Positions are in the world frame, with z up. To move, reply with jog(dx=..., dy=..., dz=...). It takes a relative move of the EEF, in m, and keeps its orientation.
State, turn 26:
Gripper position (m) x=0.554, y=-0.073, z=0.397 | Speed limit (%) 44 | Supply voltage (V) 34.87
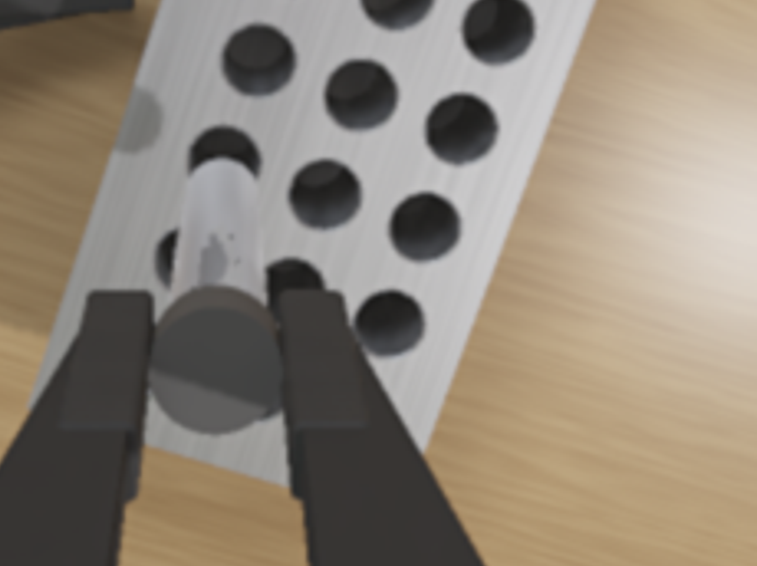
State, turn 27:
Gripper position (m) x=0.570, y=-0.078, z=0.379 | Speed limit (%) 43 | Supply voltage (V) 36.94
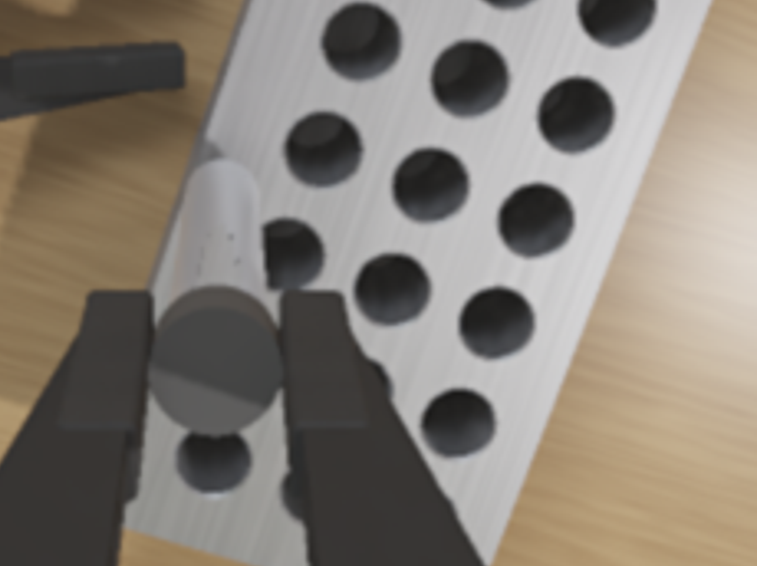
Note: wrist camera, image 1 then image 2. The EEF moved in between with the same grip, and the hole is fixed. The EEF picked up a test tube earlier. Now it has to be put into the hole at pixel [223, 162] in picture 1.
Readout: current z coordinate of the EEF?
0.379 m
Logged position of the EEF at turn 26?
x=0.554, y=-0.073, z=0.397
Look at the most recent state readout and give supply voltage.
36.94 V
